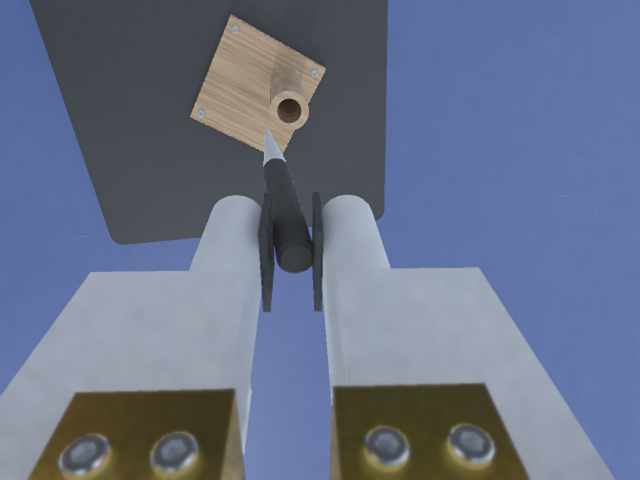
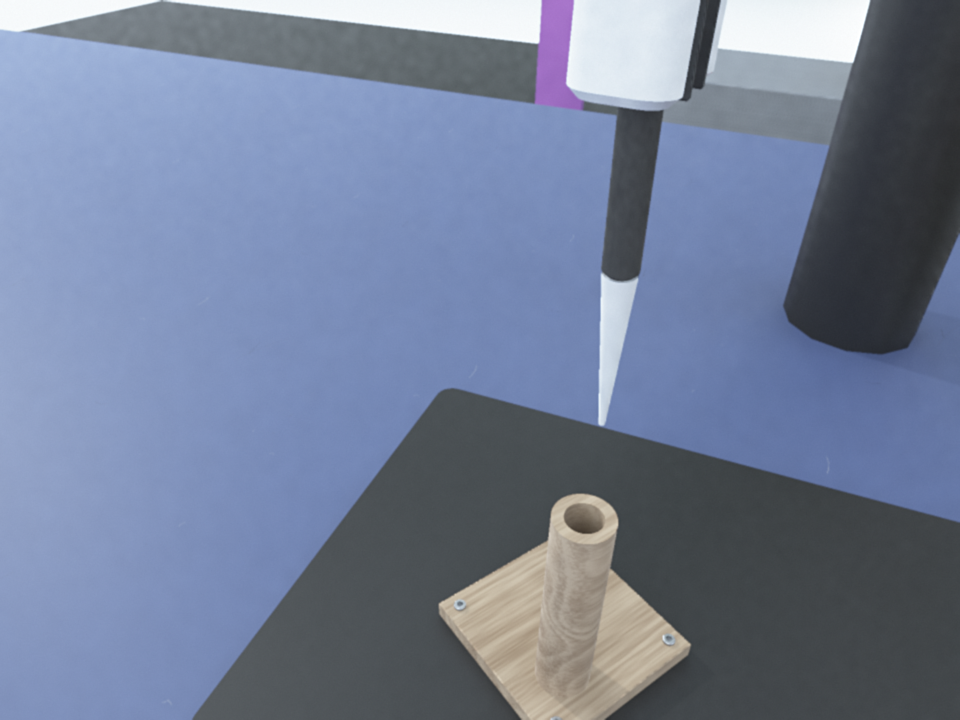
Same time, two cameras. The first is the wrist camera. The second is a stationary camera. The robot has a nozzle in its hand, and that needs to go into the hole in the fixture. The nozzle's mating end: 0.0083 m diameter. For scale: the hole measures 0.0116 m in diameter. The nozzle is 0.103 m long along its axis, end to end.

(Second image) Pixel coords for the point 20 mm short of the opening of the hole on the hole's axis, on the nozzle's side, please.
(592, 465)
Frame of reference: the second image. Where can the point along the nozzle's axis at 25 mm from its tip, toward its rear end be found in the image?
(610, 350)
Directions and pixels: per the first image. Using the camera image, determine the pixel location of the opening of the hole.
(289, 111)
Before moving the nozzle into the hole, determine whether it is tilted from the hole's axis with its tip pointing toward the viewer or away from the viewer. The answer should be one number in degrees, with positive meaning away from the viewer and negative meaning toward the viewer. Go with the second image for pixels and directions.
4
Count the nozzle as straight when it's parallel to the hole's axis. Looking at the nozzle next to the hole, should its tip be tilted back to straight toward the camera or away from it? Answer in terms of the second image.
Its tip should be tilted back toward the camera.
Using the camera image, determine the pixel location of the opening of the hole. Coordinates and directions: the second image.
(584, 518)
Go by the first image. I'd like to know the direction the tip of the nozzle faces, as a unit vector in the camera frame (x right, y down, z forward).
[-0.17, -0.49, 0.85]
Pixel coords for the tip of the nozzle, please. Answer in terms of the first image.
(266, 130)
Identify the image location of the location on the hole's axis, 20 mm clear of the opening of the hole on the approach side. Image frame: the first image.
(290, 122)
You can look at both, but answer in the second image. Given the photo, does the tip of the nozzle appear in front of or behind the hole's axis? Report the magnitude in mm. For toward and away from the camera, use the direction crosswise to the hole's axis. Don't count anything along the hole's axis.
10.3 mm behind
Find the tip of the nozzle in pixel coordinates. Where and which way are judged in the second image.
(601, 423)
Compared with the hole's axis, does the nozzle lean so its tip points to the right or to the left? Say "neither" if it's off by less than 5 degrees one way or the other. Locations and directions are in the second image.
neither
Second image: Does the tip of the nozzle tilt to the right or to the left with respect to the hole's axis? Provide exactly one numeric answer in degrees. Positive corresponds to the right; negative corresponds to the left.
1
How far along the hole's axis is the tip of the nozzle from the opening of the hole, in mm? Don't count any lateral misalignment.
26.0 mm
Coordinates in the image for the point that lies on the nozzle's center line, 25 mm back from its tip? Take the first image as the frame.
(271, 148)
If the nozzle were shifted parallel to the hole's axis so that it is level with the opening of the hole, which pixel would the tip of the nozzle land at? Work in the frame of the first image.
(267, 114)
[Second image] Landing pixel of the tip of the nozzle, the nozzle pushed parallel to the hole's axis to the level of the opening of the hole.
(591, 492)
